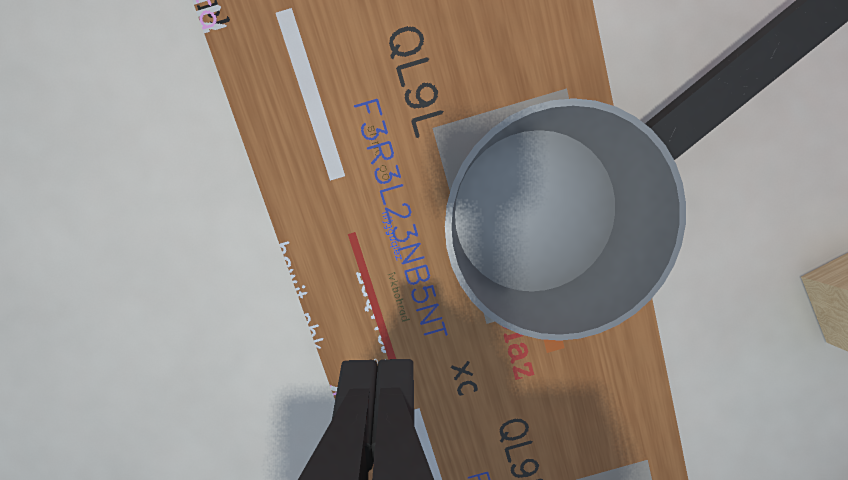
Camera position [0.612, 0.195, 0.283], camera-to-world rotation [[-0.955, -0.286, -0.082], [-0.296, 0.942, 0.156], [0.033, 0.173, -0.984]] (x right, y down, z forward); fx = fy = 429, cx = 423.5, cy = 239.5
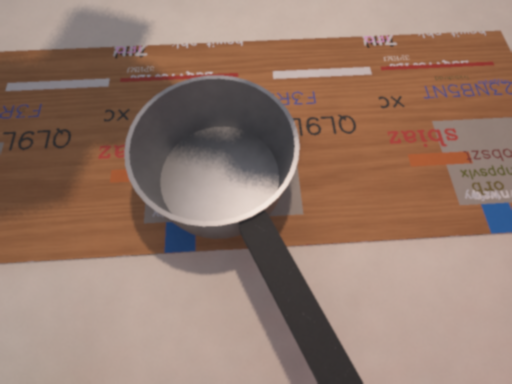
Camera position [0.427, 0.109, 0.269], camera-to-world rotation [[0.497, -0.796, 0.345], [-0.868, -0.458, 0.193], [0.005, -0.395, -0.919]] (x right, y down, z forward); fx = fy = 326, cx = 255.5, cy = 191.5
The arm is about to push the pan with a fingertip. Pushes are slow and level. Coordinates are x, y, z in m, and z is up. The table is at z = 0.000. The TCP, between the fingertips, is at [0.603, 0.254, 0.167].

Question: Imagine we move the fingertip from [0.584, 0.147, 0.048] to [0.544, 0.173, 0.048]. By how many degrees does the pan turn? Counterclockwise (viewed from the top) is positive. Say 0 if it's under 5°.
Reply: 0
